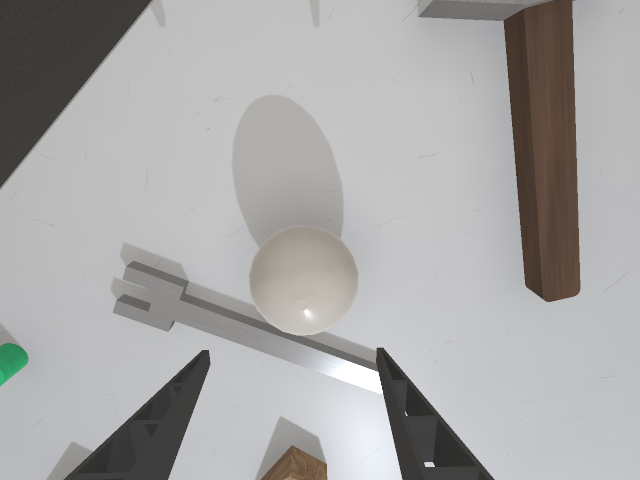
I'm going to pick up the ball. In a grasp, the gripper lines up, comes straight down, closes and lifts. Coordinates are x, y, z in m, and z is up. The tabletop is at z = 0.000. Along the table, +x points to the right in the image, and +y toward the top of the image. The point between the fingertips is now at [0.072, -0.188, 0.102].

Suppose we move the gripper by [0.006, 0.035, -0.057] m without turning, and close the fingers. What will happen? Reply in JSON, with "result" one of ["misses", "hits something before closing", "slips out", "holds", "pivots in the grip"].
{"result": "slips out"}

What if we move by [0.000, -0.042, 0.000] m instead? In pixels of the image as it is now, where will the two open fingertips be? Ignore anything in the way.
[218, 432] and [372, 429]

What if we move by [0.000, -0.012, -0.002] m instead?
[213, 375] and [374, 373]

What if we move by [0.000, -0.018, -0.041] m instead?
[233, 339] and [362, 337]

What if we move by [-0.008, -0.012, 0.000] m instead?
[193, 381] and [356, 378]

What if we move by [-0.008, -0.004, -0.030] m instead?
[210, 327] and [350, 325]

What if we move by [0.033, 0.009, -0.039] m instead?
[290, 296] and [425, 295]

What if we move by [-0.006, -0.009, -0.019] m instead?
[210, 348] and [356, 346]

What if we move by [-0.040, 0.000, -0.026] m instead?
[144, 326] and [289, 324]
